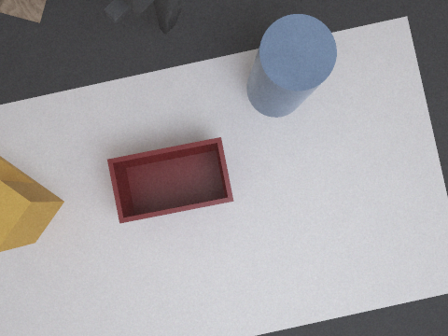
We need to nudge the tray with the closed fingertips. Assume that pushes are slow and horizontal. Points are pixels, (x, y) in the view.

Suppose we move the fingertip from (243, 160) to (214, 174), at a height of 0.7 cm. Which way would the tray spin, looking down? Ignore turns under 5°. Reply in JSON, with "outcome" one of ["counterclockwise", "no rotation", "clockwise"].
{"outcome": "no rotation"}
